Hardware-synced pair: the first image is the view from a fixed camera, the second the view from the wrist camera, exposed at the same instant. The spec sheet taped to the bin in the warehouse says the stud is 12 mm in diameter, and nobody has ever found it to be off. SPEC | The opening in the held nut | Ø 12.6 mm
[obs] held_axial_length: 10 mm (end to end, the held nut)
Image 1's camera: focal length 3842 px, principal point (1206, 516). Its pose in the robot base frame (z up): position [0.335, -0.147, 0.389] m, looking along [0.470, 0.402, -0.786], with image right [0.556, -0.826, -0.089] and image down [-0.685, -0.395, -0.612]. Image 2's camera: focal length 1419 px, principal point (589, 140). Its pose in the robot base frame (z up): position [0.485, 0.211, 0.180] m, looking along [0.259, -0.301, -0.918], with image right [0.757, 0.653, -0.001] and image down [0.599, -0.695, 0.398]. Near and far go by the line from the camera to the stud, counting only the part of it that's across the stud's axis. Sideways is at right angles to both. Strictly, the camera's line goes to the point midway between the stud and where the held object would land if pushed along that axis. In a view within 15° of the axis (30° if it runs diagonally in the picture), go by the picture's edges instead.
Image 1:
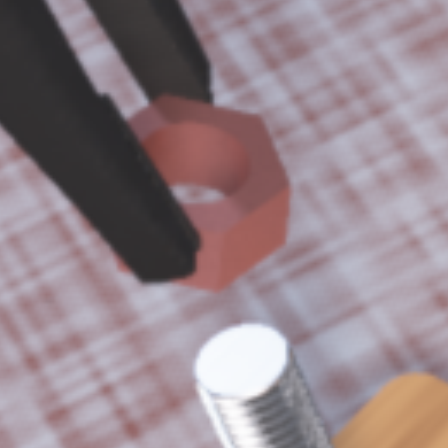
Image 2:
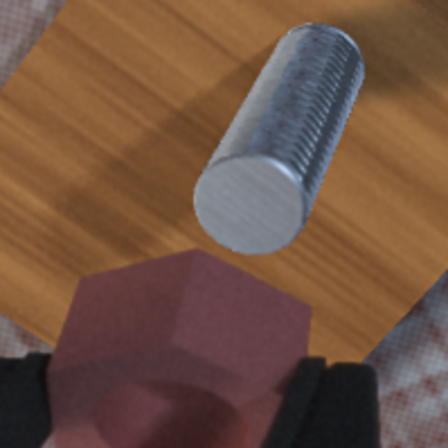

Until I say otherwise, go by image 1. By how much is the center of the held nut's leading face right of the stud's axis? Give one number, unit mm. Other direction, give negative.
0.8

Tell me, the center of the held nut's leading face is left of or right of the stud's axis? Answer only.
Right

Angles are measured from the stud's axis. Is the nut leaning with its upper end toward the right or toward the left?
Its upper end is leaning toward the right.

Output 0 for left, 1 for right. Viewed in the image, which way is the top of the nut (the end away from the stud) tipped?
1

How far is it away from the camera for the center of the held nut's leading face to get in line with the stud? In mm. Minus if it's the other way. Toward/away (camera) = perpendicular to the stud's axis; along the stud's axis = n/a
-0.3

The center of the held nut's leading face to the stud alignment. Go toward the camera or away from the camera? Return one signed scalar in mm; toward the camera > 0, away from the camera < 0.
0.3
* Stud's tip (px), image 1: (241, 360)
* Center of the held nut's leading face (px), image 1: (189, 224)
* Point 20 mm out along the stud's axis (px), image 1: (192, 248)
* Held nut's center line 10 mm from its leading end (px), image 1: (192, 164)
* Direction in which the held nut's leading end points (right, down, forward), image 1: [-0.24, 0.62, 0.74]
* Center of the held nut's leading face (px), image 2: (198, 331)
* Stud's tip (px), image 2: (249, 206)
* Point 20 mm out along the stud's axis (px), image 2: (200, 305)
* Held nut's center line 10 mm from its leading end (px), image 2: (172, 426)
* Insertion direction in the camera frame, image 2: [0.00, -0.40, 0.92]
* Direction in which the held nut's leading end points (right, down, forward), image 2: [0.00, -0.68, 0.74]
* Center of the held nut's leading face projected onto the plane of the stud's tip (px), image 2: (256, 211)
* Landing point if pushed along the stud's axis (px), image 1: (247, 355)

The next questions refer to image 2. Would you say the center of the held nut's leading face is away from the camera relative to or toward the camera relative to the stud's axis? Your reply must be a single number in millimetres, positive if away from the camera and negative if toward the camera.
0.3

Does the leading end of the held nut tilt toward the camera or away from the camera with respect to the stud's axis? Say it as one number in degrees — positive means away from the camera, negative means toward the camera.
-17

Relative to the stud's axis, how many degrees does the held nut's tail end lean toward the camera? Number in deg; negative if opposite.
-17
